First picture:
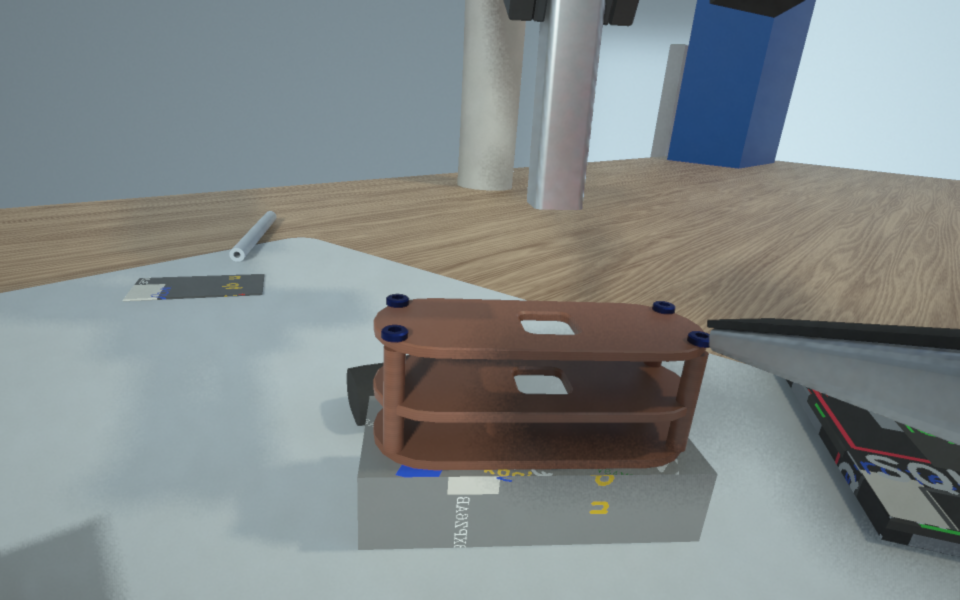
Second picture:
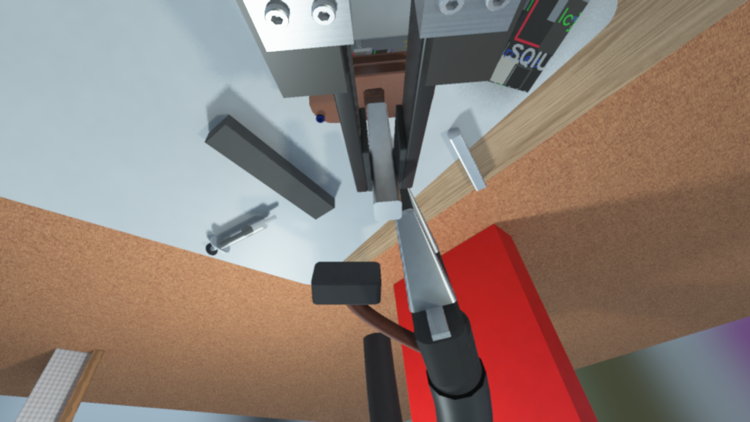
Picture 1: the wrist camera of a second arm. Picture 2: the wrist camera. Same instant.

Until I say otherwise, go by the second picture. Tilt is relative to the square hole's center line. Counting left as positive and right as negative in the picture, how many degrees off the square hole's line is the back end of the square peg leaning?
2°
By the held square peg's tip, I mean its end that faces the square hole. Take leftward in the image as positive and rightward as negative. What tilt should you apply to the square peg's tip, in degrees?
2°
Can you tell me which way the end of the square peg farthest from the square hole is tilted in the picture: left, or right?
Left
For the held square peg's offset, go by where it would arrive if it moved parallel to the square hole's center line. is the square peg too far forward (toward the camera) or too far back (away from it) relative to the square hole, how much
too far forward, 6.5 mm
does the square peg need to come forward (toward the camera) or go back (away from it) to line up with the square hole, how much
back, 6.5 mm
